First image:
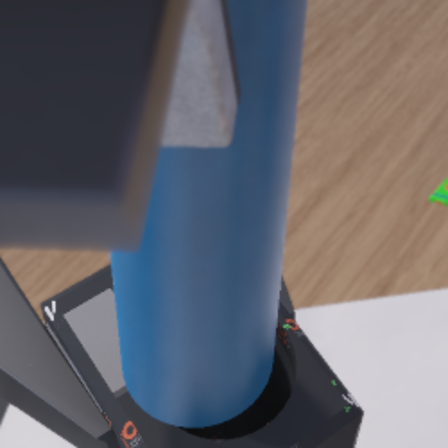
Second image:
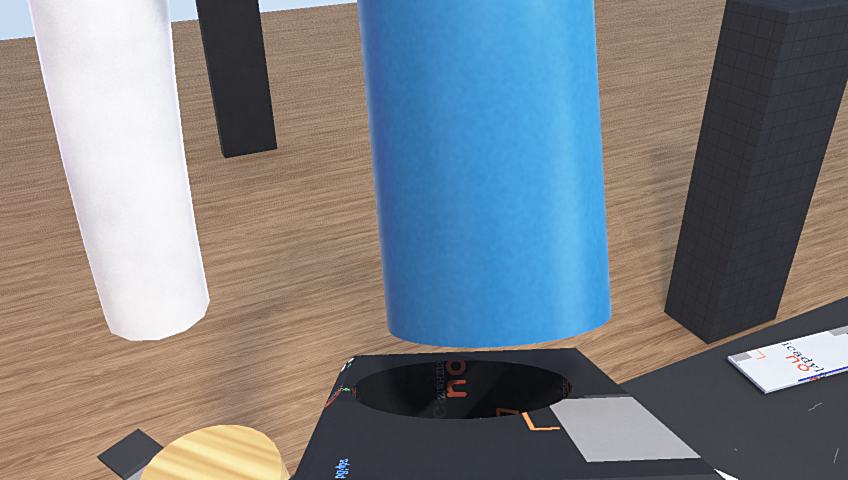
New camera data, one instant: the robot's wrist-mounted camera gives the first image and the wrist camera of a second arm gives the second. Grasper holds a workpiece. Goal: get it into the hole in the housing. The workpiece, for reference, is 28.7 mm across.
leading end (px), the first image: (198, 356)
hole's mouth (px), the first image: (224, 368)
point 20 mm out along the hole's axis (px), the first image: (224, 323)
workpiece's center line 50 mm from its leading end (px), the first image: (198, 199)
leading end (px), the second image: (497, 317)
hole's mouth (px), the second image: (460, 385)
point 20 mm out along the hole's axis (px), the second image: (456, 234)
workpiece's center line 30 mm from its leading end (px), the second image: (479, 82)
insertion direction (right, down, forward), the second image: [0.03, 1.00, 0.05]
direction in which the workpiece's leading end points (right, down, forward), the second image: [0.08, 0.99, 0.11]
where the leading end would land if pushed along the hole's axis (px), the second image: (499, 386)
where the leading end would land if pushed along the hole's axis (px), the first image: (199, 376)

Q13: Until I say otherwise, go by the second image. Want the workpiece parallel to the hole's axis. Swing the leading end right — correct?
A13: no

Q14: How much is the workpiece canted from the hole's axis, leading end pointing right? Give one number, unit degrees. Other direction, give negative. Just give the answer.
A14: 3

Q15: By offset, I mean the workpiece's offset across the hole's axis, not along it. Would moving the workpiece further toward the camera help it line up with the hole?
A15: No

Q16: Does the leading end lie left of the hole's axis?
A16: no

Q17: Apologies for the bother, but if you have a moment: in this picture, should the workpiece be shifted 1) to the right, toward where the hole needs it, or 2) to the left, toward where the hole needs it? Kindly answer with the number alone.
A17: 2

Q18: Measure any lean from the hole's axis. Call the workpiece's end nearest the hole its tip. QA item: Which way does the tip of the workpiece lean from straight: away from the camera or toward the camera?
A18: The tip leans 4° away from the camera.

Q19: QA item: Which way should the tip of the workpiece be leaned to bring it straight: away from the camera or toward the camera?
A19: The tip should be leaned 4° toward the camera.

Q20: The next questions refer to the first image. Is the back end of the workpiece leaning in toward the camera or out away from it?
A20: away

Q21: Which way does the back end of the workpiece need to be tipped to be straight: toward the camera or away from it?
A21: The back end needs to be tipped toward the camera.
